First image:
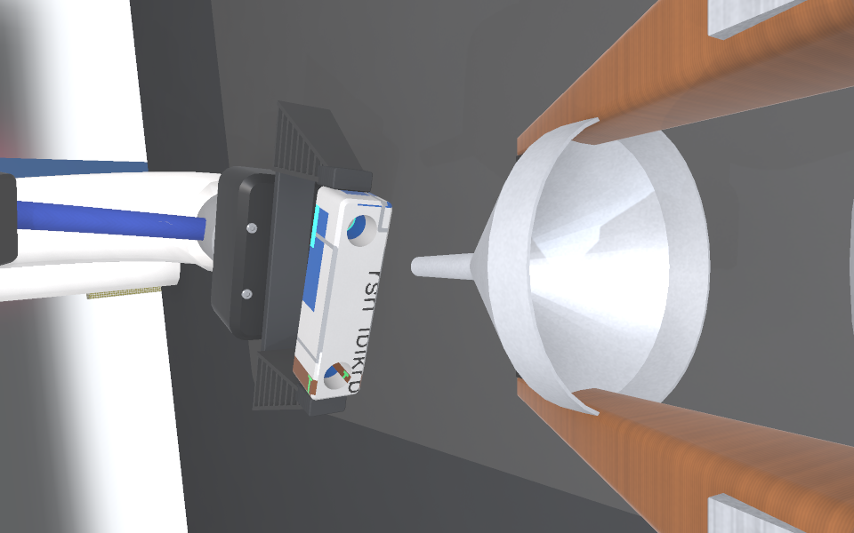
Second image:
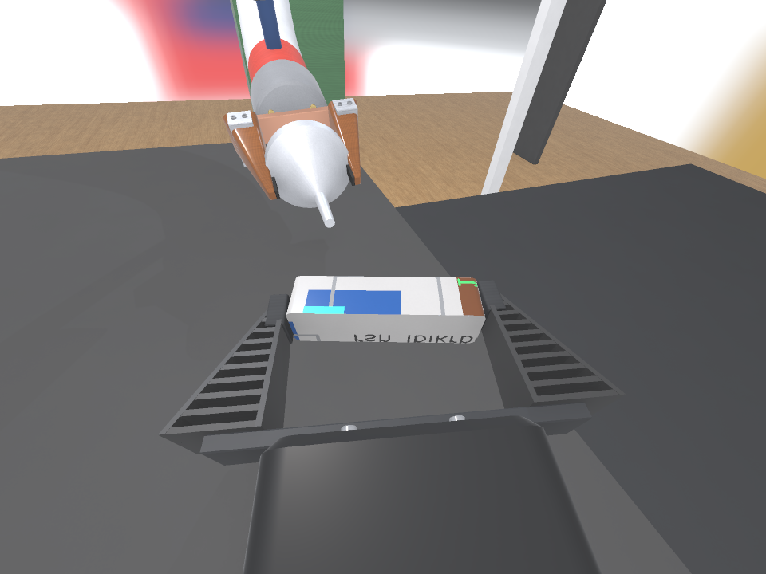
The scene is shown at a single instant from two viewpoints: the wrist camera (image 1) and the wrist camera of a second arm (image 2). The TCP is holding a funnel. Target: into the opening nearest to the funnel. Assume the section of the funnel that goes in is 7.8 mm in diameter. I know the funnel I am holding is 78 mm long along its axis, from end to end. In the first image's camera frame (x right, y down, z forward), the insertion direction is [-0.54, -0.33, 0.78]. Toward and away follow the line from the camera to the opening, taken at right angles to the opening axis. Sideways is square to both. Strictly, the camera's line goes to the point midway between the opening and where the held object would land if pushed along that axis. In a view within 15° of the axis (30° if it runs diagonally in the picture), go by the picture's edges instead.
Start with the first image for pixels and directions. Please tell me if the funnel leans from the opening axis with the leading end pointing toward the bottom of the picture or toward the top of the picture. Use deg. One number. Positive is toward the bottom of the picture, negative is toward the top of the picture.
18
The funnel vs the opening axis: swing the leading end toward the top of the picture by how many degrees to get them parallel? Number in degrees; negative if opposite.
18
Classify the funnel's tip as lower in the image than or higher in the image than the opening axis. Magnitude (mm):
0.2 mm higher
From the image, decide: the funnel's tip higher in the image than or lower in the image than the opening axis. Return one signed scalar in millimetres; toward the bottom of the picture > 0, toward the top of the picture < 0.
-0.2
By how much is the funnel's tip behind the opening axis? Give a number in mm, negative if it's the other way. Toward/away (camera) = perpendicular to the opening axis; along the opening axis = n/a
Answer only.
-4.5
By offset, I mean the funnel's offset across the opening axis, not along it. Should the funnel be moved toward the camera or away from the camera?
away from the camera
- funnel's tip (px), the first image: (418, 266)
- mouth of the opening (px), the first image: (362, 231)
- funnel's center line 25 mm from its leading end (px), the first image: (468, 266)
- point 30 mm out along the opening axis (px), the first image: (399, 254)
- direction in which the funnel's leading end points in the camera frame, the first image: [-0.58, 0.00, 0.81]
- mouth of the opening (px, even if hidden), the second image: (323, 288)
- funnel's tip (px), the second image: (329, 223)
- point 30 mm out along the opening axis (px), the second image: (330, 248)
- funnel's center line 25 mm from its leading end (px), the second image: (321, 201)
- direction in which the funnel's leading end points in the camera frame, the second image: [0.32, 0.72, -0.62]
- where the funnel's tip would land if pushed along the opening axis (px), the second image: (317, 283)
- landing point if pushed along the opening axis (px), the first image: (354, 225)
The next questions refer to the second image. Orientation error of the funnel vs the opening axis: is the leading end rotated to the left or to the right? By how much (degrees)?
18° right
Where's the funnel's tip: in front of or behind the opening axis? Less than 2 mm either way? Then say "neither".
in front
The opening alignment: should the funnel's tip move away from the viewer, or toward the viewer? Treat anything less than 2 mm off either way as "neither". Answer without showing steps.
away
